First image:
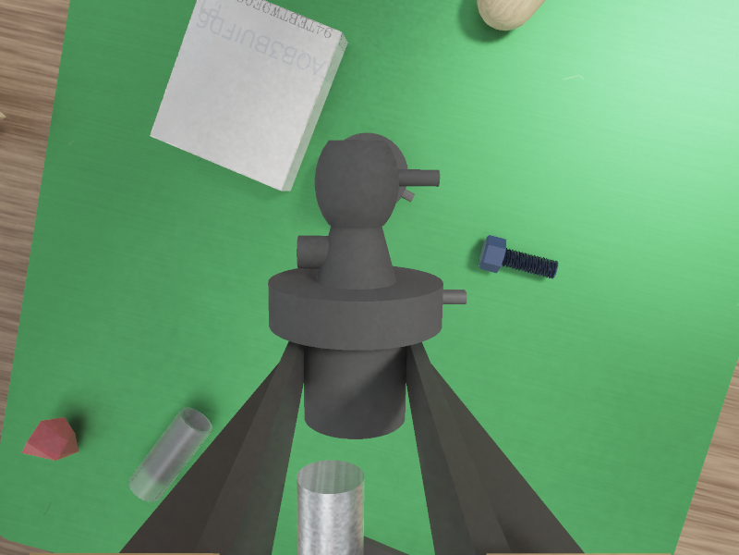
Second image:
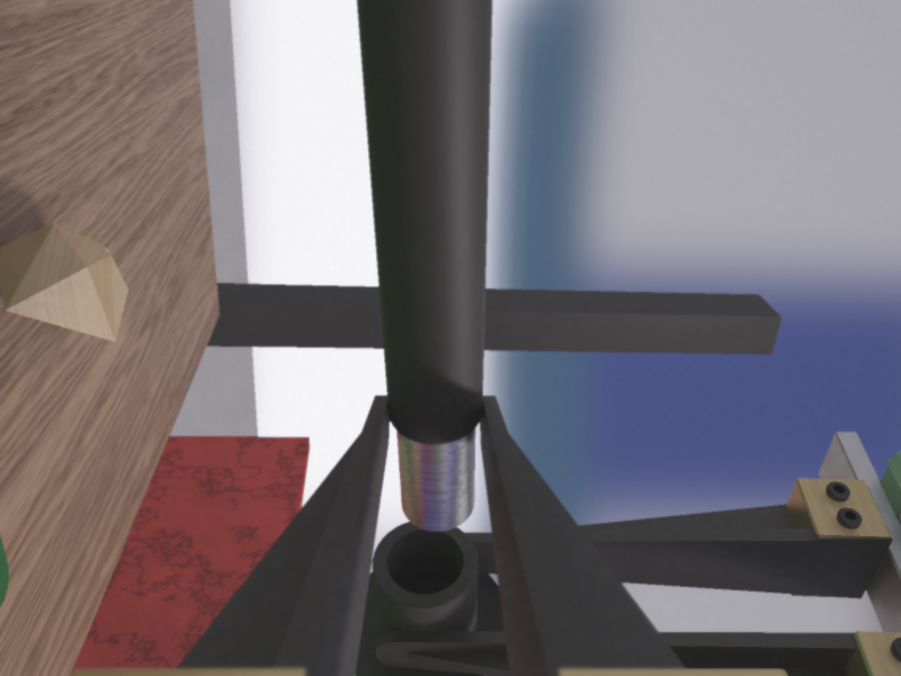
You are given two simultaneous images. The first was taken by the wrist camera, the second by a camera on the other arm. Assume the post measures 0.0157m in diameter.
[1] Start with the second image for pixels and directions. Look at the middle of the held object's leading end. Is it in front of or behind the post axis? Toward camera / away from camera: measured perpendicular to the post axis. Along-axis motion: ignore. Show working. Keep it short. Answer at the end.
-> The second image: leading end at [425, 560], post at [437, 501]
The first image: leading end at [354, 417], post at [330, 476]
Let g be the gap along the axis, d the offset away from the second image's camera, and s the offset to the right in the second image
s ≈ -3.2 mm
In the second image it looks 12.6 mm out along the axis: 0.64 g - 0.77 d - 0.01 s = 12.6
In the first image it looks 13.0 mm out along the axis: 0.88 g + 0.06 d - 0.48 s = 13.0
Solving: g = 13.4 mm, d = -5.2 mm
Final answer: In front

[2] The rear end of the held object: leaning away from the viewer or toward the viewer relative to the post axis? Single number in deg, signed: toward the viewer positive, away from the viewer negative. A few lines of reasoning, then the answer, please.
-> Leading end at [425, 560]
30 mm back along its center line: [428, 635]
If it were straight, that would be at [428, 635]
The difference has a component of 0.0 px toward the viewer
At about 3.75 px/mm, that's 0.0 / 3.75 = 0.0 mm
Its rear end leans asin(0.0 / 30) = 0° that way
Final answer: 0

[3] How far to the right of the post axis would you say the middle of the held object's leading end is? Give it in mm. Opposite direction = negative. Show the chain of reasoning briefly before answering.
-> Leading end at [425, 560], post at [437, 501]
Gap along the axis ≈ 13.4 mm
Pushed straight on, it lands at [423, 521]
Its miss has a component of 15.0 px to the left
Scale that way ≈ 4.71 px/mm
Offset = 15.0 / 4.71 = 3.2 mm
Final answer: -3.2
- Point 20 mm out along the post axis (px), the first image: [330, 395]
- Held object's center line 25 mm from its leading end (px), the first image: [355, 313]
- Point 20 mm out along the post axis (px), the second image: [439, 558]
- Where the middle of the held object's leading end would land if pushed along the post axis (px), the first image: [354, 470]
